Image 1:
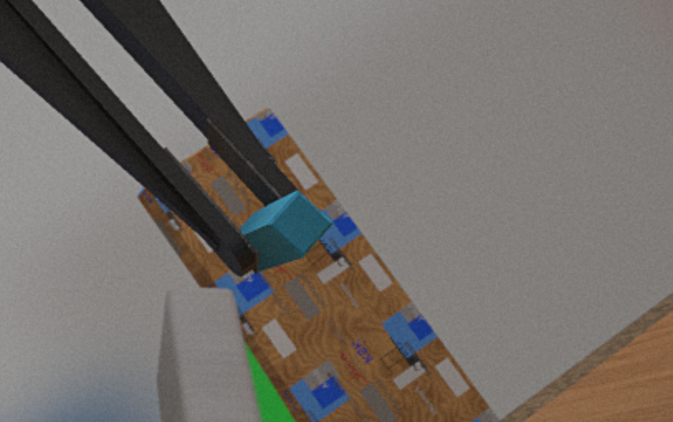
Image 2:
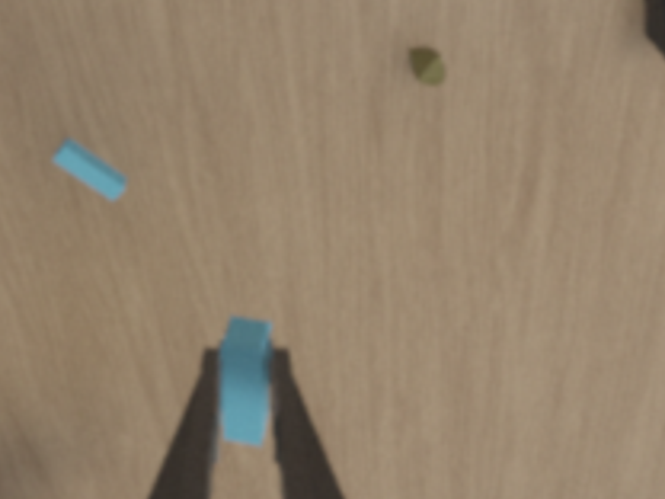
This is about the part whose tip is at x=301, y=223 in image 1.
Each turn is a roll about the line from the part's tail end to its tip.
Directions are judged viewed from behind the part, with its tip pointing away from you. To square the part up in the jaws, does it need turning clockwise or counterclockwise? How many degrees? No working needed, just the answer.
counterclockwise, 12°
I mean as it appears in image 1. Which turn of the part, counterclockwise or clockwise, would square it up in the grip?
clockwise
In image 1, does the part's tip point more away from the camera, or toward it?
toward
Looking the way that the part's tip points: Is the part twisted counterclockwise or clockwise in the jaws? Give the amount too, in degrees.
clockwise, 12°
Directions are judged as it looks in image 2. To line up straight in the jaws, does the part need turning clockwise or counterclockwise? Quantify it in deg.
counterclockwise, 12°
